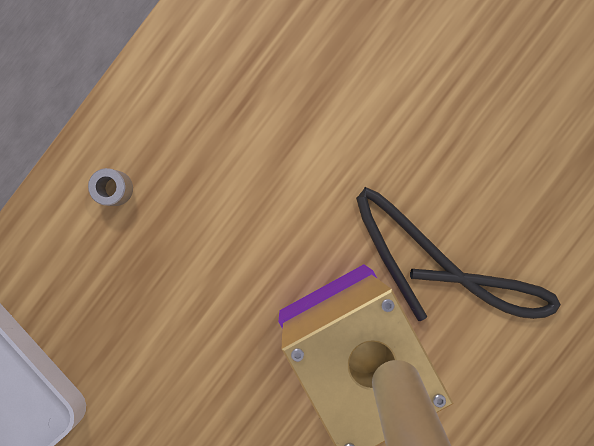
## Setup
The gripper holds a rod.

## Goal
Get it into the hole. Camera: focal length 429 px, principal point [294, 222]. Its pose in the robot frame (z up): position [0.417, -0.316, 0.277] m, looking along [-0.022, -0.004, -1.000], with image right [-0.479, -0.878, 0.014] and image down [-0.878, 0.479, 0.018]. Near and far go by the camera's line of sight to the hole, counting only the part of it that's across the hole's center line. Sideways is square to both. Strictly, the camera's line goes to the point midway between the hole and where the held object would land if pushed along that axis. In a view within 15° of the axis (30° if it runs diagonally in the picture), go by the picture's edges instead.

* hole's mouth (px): [372, 365]
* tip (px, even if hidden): [395, 380]
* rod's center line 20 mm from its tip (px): [405, 408]
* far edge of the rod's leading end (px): [405, 396]
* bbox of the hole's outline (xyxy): [349, 342, 395, 388]
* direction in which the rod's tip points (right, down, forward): [0.05, -0.18, 0.98]
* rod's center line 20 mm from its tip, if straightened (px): [408, 400]
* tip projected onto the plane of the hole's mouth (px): [387, 367]
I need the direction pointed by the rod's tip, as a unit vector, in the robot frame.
[0.11, -0.13, -0.99]
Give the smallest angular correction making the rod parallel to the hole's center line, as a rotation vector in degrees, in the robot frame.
[8, 6, 0]
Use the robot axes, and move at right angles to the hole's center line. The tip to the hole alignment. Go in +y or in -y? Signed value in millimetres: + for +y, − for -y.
5.5
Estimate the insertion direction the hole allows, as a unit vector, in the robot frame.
[0.00, 0.00, -1.00]
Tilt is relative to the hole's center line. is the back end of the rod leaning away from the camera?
yes
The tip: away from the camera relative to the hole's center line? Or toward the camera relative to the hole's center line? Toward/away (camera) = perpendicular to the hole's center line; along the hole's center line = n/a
away
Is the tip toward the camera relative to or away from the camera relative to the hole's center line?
away
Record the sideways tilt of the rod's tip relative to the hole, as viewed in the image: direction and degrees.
Right, 8°
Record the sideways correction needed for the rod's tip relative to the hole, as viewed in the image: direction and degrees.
Left, 8°
